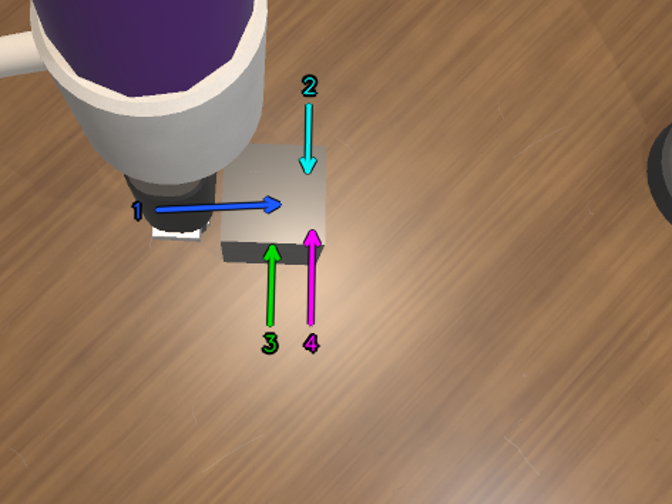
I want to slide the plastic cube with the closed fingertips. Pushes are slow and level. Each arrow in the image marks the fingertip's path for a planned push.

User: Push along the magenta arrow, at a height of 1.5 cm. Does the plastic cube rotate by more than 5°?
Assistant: Yes.
